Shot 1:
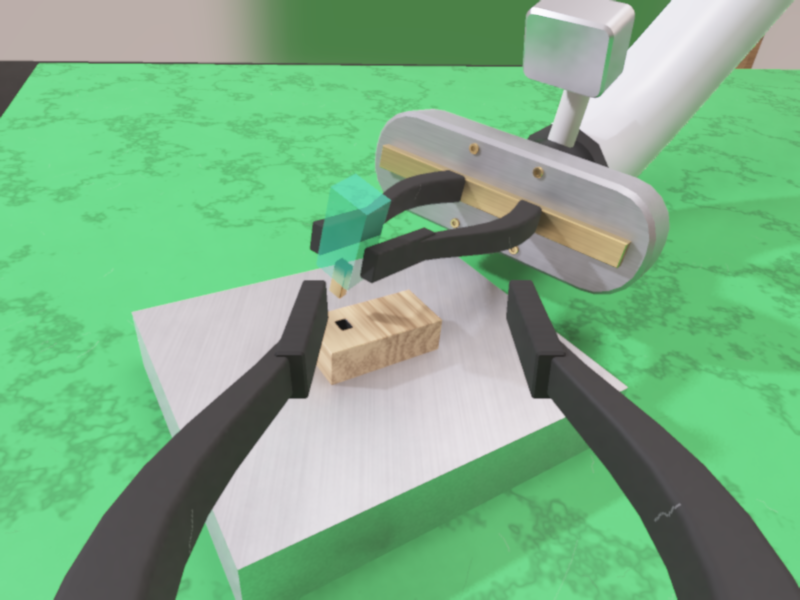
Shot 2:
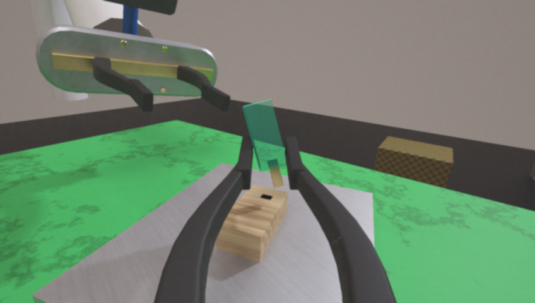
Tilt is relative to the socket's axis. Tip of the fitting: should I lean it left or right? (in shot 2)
Left.
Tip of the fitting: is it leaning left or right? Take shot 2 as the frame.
Right.
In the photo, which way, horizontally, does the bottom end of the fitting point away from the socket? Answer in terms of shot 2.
Right
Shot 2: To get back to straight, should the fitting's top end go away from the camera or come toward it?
Toward
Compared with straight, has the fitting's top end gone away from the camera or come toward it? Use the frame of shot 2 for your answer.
Away
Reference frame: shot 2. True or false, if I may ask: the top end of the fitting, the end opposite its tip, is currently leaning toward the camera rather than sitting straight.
False
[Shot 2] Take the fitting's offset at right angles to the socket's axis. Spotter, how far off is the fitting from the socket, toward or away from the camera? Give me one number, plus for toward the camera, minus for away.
+3.1 mm
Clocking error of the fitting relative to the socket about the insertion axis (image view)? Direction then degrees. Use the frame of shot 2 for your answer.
CCW 21 deg
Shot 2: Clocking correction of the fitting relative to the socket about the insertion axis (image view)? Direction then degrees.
CW 21 deg
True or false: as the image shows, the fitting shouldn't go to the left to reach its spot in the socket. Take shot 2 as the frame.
False
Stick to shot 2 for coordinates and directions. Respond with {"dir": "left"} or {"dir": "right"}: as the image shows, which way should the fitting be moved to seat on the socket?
{"dir": "left"}
